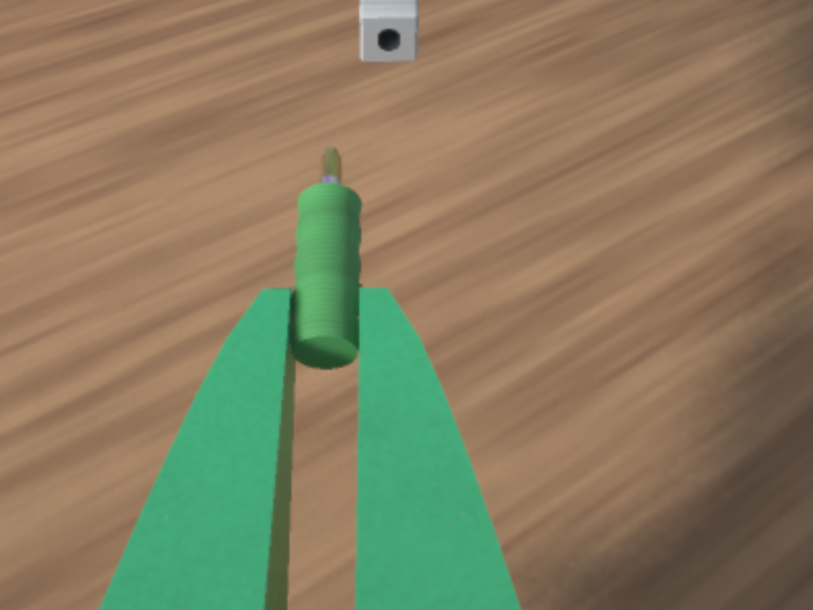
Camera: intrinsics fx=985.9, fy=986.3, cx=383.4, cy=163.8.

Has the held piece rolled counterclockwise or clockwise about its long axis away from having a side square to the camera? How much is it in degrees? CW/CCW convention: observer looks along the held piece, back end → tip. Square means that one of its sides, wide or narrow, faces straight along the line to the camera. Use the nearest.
Counterclockwise, 4 degrees
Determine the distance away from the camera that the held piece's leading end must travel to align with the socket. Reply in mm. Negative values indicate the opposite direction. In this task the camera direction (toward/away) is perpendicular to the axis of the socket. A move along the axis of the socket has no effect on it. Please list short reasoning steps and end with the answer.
Tip at [331, 151], socket at [389, 40]
Gap along the axis ≈ 14.1 mm
Pushed straight in, it lands at [334, 70]
Its miss has a component of 31.5 px away from the camera
Scale that way ≈ 5.15 px/mm
Offset = 31.5 / 5.15 = 6.1 mm
Answer: -6.1
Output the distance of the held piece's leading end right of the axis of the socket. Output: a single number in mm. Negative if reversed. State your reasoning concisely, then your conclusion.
Tip at [331, 151], socket at [389, 40]
Gap along the axis ≈ 14.1 mm
Pushed straight in, it lands at [334, 70]
Its miss has a component of 54.6 px left
Scale that way ≈ 7.4 px/mm
Offset = 54.6 / 7.4 = 7.4 mm
Answer: -7.4
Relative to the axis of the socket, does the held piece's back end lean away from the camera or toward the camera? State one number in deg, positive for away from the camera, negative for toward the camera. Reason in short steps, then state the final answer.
If it were straight, the held piece would be seen about 52° from end-on
It's seen about 52° from end-on
Its back end leans 52 - 52 = 0°
Answer: 0
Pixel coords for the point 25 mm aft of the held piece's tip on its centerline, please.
[325, 325]
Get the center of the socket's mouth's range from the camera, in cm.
13.2 cm
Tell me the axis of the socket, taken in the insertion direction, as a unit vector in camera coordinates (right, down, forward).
[-0.01, -0.79, 0.61]
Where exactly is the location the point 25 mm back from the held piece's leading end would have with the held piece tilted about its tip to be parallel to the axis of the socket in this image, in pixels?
[325, 325]
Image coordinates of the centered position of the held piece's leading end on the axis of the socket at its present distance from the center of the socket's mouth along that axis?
[390, 121]
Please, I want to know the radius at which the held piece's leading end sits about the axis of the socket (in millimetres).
9.6 mm
